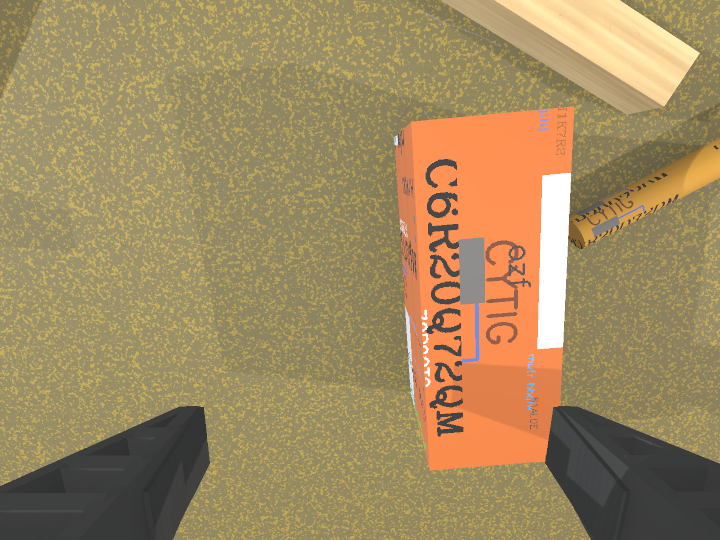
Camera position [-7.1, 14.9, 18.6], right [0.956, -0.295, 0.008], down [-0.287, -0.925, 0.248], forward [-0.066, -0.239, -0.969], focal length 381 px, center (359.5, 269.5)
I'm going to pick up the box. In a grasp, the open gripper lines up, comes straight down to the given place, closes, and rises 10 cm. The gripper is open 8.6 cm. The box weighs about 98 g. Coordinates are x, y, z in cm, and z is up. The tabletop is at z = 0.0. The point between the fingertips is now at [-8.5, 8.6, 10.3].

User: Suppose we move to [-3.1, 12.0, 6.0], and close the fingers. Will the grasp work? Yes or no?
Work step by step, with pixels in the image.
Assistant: Open fingertips: [369, 222] and [628, 224]
Their height above the table: 6.0 cm
Way in: clear.
Between the pads: nothing. They close 0.3 cm short of it.
Answer: No
